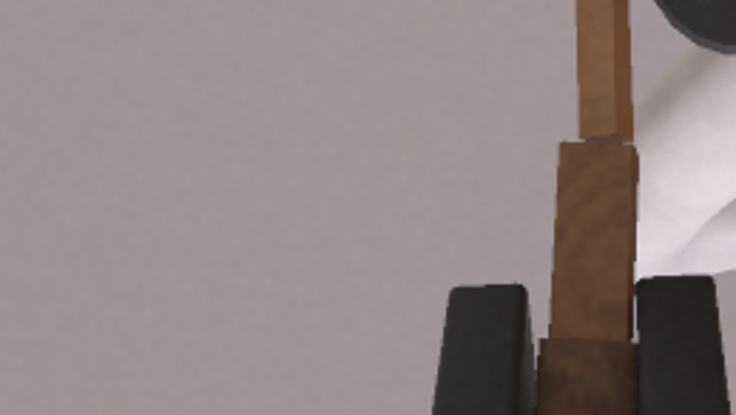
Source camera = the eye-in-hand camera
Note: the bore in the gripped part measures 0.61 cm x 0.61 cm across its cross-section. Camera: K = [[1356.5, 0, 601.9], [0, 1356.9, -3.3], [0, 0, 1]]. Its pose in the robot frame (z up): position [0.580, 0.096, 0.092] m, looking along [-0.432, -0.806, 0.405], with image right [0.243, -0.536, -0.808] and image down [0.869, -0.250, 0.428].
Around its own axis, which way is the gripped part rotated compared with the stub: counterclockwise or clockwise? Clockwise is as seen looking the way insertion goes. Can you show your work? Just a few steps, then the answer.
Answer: Across its leading end, its midline runs from (563, 148) to (637, 149)
Matched to the stub, that would run from (566, 150) to (634, 147)
So it's rolled about 21° clockwise
=> Clockwise

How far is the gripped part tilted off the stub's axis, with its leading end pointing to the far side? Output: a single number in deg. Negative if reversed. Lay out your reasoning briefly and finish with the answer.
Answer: If it were straight, the gripped part would be seen about 78° from end-on
It's seen about 79° from end-on
Its back end leans 79 - 78 = 1° to the far side, so its leading end points to the near side
=> -1

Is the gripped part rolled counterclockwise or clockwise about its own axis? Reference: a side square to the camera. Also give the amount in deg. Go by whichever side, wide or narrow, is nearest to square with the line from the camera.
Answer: Counterclockwise, 6°

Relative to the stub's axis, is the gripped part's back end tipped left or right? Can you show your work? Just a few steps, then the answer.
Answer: Leading end at (600, 148)
30 mm back along its center line: (589, 384)
If it were straight, that would be at (607, 384)
The difference has a component of 17.6 px left
At about 7.95 px/mm, that's 17.6 / 7.95 = 2.2 mm
Its back end leans asin(2.2 / 30) = 4° that way, so its leading end points right
=> Left

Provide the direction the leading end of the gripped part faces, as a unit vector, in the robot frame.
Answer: [-0.95, -0.02, -0.33]

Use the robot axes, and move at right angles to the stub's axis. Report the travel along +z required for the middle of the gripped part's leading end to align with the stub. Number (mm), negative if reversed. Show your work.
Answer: Move right ≈ 0.9 mm, along [0.22, -0.53, -0.82]
Move to the far side ≈ 2.2 mm, along [-0.14, -0.85, 0.51]
z: 0.9 × -0.82 + 2.2 × 0.51 = 0.4 mm
=> 0.4

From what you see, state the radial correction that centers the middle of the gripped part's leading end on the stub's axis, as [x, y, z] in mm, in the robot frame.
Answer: [-0.1, -2.4, 0.4]

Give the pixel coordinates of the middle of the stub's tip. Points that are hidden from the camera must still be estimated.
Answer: (606, 140)

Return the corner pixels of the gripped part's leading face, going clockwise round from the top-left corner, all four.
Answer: (558, 140), (634, 142), (640, 156), (567, 154)

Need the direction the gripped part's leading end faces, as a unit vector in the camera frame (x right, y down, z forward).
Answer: [0.04, -0.96, 0.29]

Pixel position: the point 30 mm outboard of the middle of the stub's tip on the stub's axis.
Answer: (613, 371)

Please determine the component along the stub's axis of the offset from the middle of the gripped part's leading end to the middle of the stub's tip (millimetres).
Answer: 1.7 mm

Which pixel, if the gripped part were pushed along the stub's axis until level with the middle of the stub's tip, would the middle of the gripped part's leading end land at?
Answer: (599, 136)
